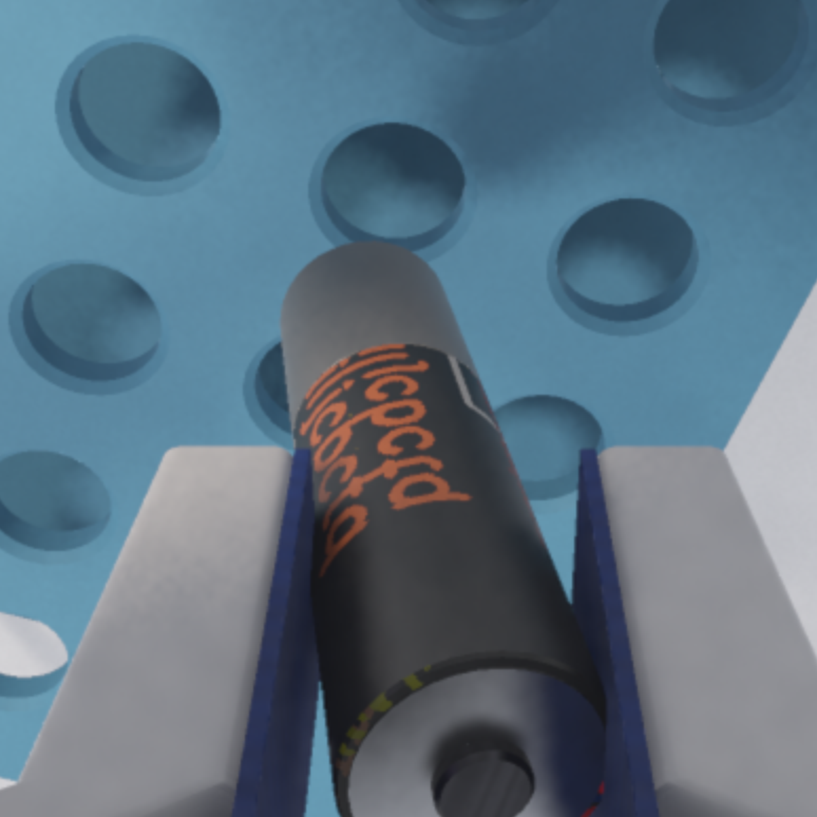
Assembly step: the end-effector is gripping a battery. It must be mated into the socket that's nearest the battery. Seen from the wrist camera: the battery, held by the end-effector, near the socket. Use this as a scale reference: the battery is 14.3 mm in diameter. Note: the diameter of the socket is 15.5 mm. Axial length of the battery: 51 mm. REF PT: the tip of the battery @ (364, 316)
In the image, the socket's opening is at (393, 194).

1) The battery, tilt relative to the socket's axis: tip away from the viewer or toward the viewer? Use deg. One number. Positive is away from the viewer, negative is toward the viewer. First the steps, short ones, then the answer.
If it were straight, the battery would be seen about 32° from end-on
It's seen about 27° from end-on
Its back end leans 32 - 27 = 5° toward the viewer, so its tip points away from the viewer
Final answer: +5
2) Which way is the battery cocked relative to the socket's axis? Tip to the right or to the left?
left
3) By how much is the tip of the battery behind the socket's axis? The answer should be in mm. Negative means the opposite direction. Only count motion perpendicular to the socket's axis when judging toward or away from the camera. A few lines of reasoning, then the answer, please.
Tip at (364, 316), socket at (393, 194)
Gap along the axis ≈ 27.5 mm
Pushed straight in, it lands at (379, 177)
Its miss has a component of 15.5 px toward the viewer
Scale that way ≈ 8.59 px/mm
Offset = 15.5 / 8.59 = 1.8 mm
Final answer: -1.8
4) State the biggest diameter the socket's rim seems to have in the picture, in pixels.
147
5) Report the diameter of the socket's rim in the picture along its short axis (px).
131
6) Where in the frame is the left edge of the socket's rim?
(319, 187)
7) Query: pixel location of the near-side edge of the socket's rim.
(399, 127)
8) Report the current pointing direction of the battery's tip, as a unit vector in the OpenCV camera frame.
[-0.17, -0.37, 0.91]
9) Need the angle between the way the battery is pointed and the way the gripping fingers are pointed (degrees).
11
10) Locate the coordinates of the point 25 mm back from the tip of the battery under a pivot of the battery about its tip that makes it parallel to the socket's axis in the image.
(343, 512)
